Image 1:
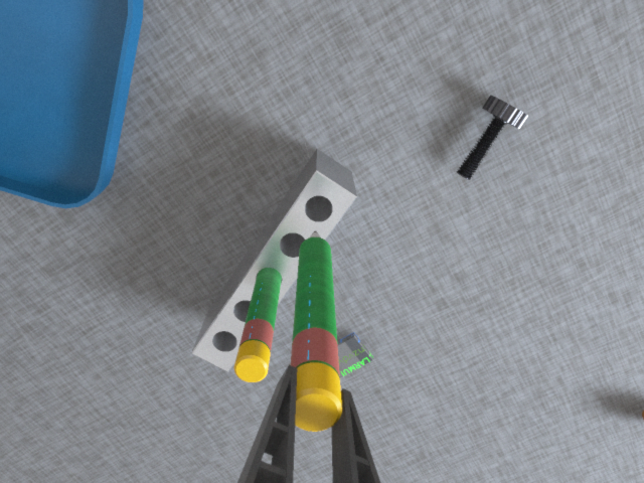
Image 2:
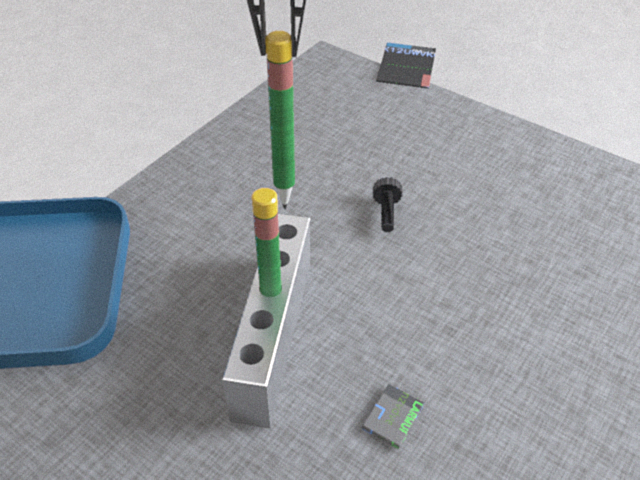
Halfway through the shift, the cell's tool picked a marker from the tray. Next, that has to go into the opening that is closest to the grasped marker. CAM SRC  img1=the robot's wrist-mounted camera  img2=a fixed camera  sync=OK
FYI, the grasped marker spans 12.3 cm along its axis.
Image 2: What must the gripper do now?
Shift the marker 1 mm to the right and 3 mm further from the camera. Then push it straight in.
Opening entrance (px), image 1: [318, 209]
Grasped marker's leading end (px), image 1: [315, 232]
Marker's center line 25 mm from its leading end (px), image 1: [315, 253]
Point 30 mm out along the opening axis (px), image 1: [318, 230]
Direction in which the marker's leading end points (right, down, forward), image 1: [0.00, -0.39, 0.92]
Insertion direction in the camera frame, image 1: [0.00, -0.40, 0.92]
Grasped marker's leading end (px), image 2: [285, 208]
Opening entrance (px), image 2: [286, 231]
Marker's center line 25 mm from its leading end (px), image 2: [283, 179]
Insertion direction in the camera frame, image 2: [-0.01, 0.68, 0.73]
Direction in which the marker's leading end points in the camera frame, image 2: [-0.01, 0.69, 0.72]
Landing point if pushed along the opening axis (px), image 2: [286, 235]
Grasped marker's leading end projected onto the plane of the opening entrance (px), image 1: [315, 214]
